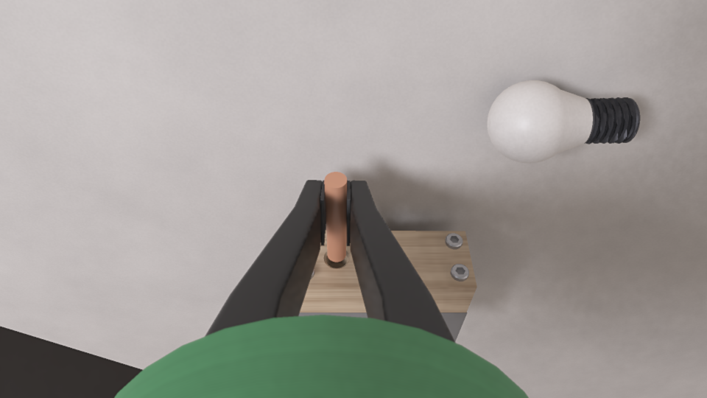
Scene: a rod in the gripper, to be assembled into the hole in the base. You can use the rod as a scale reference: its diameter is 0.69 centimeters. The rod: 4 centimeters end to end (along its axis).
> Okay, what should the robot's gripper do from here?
It's lined up and straight, so push it straight in.
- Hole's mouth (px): (336, 257)
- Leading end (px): (336, 254)
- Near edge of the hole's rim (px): (336, 267)
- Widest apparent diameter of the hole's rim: 22 px
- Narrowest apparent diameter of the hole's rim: 18 px
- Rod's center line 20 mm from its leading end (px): (336, 220)
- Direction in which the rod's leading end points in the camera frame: [-0.02, 0.67, 0.74]
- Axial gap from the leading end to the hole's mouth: 2.1 mm
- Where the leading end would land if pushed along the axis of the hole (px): (336, 257)
